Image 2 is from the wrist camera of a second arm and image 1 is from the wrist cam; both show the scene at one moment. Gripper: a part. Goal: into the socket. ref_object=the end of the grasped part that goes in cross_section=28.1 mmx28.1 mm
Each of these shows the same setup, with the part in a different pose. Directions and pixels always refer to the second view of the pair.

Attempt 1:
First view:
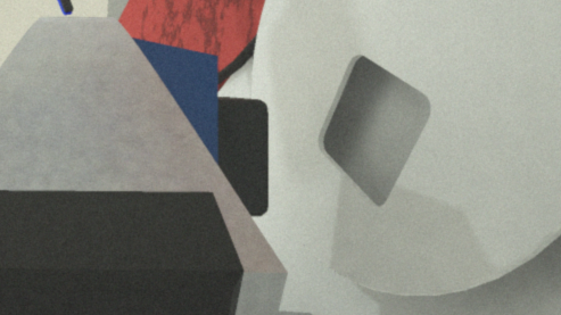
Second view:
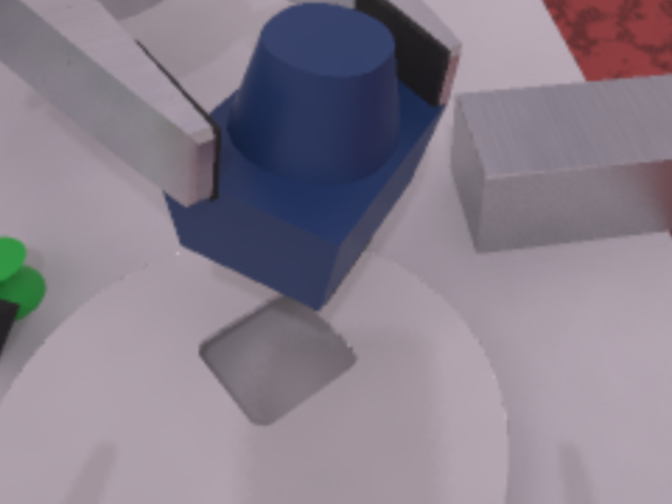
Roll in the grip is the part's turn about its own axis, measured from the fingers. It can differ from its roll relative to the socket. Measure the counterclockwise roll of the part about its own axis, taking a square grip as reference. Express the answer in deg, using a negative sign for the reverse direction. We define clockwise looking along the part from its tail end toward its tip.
25

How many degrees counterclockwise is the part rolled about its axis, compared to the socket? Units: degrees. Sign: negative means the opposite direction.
25

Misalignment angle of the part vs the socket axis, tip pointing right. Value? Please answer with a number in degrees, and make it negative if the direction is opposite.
-9

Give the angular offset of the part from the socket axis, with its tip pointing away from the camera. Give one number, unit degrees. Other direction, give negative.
-1

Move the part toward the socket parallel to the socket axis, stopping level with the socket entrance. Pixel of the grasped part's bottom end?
(305, 327)

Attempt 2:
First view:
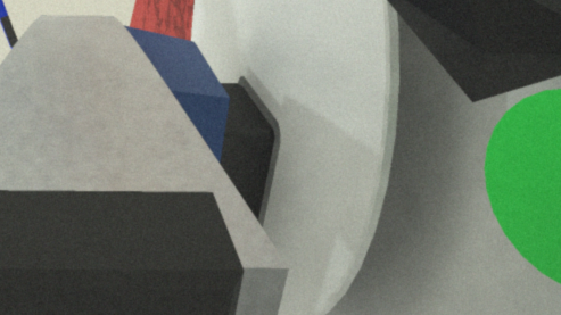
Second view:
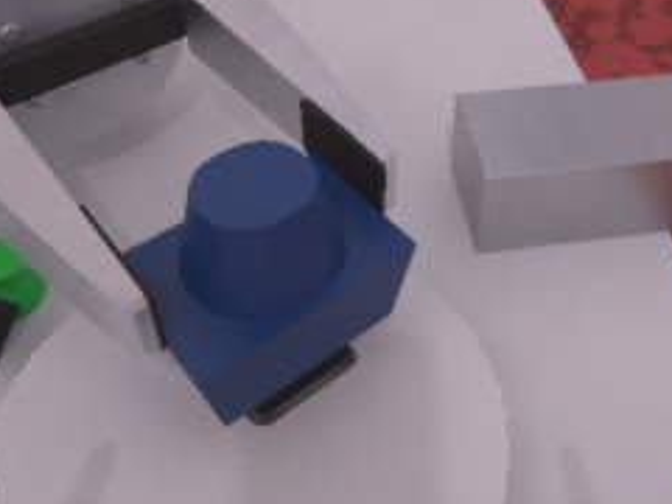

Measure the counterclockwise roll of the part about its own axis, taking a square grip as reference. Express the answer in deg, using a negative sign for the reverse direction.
0

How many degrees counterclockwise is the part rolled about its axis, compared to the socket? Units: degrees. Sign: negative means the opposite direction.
0

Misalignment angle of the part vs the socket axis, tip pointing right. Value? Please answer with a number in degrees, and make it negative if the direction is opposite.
0

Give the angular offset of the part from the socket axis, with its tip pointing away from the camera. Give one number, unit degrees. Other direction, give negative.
0

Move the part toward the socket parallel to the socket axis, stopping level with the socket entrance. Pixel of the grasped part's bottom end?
(277, 352)

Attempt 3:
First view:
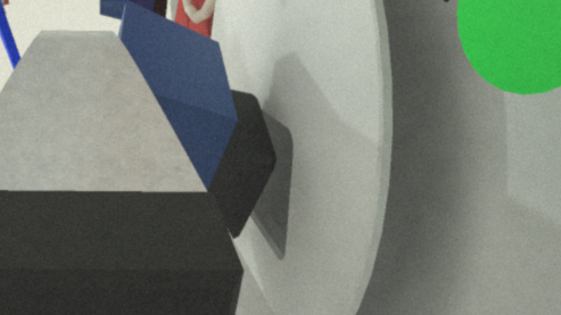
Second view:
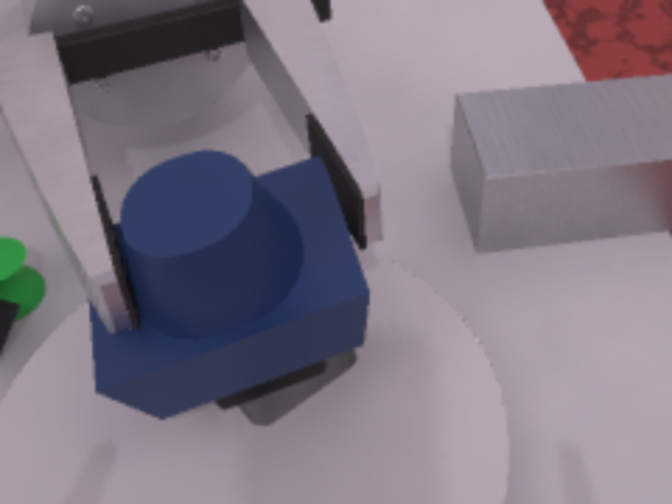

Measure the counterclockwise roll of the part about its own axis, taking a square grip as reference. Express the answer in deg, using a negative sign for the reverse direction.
-7

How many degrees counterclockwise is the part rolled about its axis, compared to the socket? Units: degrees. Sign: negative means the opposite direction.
-23

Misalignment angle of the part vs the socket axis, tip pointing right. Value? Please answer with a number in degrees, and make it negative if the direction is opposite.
10

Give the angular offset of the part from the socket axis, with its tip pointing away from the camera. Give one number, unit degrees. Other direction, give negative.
5

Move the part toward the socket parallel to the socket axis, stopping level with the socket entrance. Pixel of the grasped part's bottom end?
(265, 357)

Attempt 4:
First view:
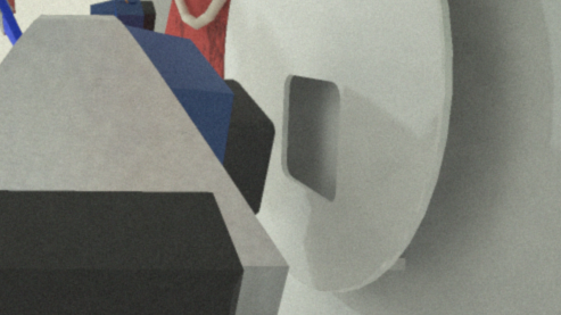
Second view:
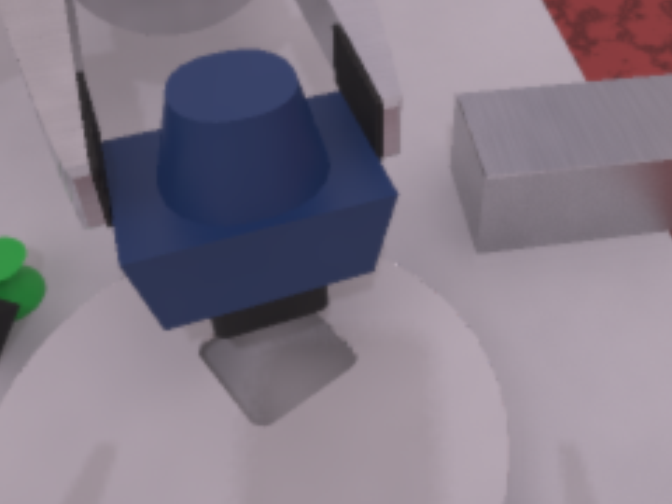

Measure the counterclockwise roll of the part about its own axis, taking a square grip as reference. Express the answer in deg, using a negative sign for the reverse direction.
0

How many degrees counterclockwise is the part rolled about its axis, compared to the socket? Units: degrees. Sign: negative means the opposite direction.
-20

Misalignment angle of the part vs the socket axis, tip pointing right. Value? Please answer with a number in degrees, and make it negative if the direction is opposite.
0

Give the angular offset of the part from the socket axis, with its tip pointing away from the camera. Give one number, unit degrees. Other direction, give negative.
-3

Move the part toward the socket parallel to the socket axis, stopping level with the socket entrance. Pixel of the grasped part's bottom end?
(268, 332)

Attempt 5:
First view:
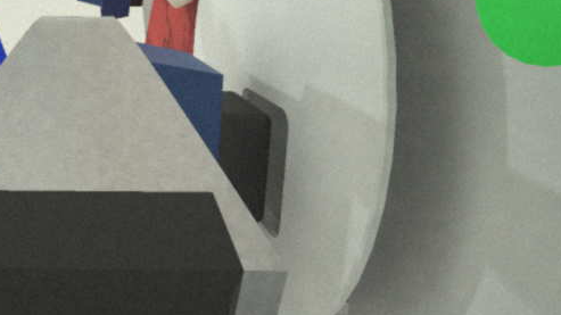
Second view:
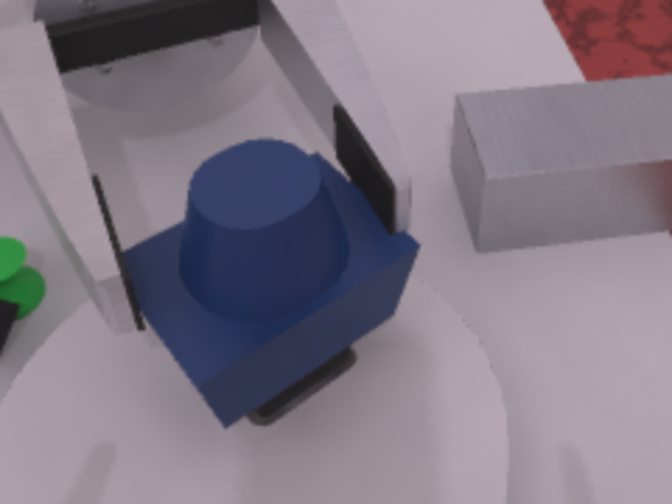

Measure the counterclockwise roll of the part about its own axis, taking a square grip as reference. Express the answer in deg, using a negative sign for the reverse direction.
13

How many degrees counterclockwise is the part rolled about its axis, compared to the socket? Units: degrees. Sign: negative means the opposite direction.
-1

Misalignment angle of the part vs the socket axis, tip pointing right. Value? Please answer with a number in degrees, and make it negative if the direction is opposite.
0

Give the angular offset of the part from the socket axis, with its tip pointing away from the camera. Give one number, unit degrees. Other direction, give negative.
0

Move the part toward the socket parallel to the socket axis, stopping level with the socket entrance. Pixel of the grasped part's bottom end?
(279, 358)
